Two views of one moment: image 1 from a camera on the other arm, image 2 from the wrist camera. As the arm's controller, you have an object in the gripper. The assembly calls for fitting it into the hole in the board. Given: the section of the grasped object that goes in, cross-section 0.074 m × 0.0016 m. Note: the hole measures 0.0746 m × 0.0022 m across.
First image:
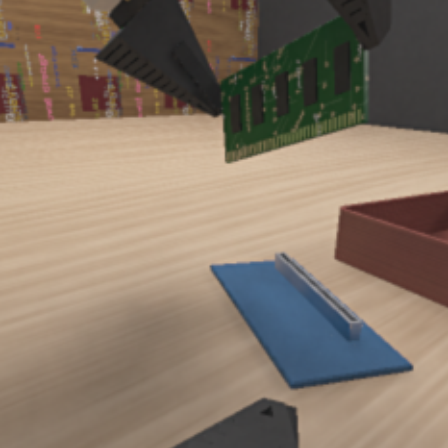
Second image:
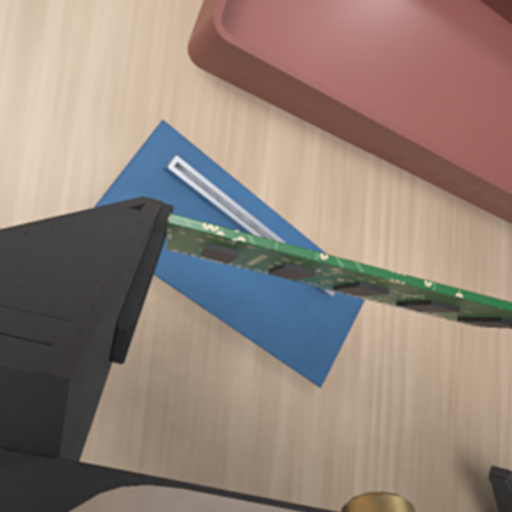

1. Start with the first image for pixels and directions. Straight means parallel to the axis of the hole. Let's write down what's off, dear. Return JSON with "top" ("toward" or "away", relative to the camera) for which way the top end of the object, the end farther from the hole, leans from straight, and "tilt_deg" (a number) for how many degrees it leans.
{"top": "away", "tilt_deg": 17}
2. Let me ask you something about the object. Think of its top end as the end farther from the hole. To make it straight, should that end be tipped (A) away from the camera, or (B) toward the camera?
B
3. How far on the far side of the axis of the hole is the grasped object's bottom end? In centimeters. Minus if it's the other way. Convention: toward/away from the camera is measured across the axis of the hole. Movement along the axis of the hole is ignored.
-0.5
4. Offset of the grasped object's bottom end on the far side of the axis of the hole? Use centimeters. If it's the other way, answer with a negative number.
-0.5
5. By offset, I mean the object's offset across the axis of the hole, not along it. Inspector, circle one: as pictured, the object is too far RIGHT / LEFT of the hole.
Left
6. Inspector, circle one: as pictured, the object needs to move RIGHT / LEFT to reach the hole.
Right
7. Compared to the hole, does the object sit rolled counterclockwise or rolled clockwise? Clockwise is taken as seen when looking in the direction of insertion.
counterclockwise
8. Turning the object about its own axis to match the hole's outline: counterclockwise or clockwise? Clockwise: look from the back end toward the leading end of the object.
clockwise
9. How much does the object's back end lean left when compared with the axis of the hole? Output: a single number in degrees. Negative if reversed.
7
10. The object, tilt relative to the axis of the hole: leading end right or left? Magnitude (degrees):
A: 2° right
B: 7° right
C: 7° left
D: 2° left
B
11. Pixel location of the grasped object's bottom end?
(285, 146)
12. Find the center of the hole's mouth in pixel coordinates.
(312, 282)
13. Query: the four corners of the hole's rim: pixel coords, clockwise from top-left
(279, 254), (283, 253), (356, 319), (350, 320)
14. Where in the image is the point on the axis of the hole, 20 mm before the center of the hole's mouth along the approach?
(317, 234)
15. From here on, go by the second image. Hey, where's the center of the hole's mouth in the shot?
(260, 230)
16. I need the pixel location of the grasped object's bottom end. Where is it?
(325, 286)
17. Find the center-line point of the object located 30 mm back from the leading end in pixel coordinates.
(389, 276)
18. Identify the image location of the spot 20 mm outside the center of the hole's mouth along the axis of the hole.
(290, 231)
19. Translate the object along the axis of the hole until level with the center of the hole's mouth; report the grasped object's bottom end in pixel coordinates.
(234, 266)
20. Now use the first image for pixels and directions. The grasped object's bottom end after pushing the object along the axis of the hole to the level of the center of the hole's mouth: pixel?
(277, 284)
